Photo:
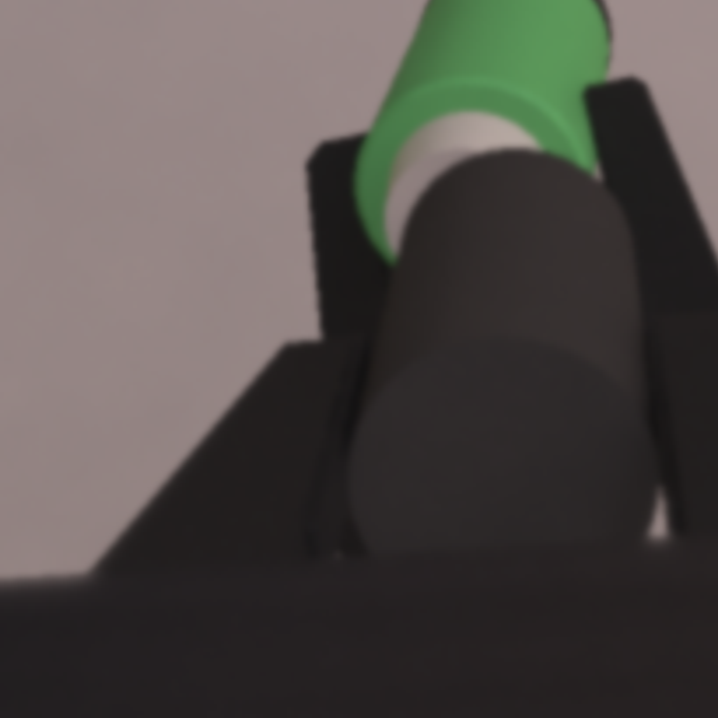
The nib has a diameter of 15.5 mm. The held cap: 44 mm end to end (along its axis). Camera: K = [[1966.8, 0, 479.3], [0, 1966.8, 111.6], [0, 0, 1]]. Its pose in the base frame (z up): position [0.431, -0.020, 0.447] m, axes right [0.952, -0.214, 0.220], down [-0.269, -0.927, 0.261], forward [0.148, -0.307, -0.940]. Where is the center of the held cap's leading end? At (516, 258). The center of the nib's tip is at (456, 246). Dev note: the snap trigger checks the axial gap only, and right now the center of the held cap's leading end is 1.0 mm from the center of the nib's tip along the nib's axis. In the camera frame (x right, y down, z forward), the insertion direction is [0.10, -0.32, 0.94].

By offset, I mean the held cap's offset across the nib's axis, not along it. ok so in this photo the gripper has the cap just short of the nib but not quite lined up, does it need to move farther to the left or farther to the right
farther to the left
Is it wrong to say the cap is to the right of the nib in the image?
No
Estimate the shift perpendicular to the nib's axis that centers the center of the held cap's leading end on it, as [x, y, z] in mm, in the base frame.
[-4.7, 1.6, -1.6]
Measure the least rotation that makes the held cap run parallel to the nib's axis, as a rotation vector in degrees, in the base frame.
[3, -4, 1]
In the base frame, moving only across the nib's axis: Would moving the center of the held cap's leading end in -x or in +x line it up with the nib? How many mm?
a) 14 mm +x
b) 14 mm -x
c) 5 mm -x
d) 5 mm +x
c
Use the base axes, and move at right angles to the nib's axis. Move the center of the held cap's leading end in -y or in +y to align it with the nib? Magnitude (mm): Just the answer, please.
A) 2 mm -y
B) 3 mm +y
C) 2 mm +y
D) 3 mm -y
C
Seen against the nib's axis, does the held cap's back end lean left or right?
Right
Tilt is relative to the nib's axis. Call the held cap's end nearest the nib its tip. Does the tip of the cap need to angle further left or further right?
Further right
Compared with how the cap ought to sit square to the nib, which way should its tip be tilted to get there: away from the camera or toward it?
Toward it
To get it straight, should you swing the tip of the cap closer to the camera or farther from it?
closer
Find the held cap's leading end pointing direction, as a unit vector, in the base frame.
[0.25, -0.07, -0.97]
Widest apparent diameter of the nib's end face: 54 px
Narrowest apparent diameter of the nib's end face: 50 px
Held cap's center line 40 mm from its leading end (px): (504, 459)
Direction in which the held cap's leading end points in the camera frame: [0.04, -0.26, 0.97]
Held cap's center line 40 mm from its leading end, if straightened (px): (467, 492)
